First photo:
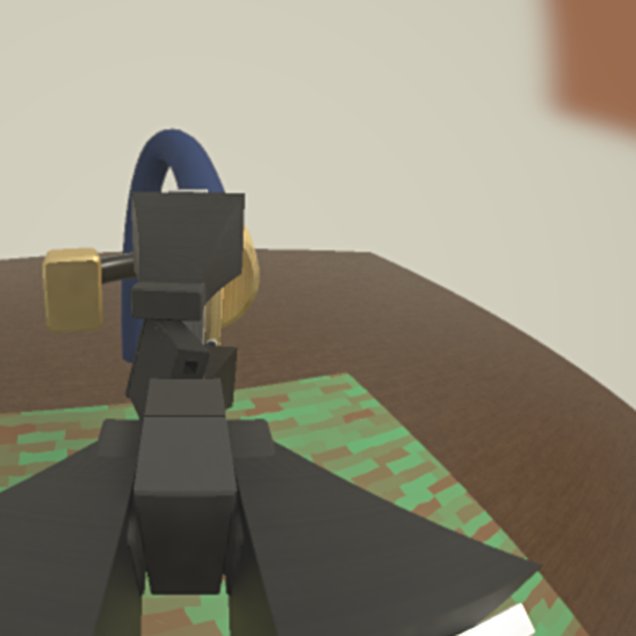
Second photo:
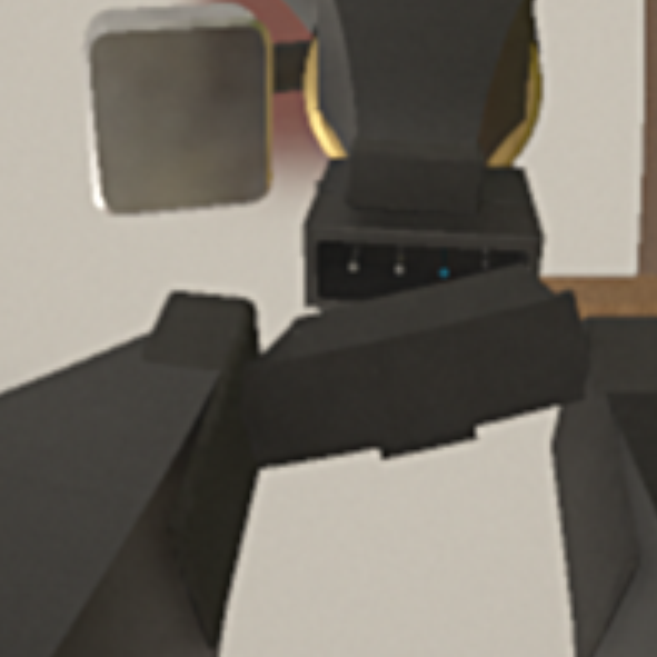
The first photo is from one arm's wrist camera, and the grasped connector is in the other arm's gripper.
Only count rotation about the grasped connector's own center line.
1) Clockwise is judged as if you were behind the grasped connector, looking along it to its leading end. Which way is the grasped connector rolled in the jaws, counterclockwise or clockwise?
Counterclockwise
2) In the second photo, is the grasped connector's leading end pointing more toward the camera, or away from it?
Away
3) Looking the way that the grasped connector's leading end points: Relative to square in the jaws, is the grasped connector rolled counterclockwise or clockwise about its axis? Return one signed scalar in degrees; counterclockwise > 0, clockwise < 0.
17
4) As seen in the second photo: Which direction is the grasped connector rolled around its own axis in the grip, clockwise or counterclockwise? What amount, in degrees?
Counterclockwise, 17°
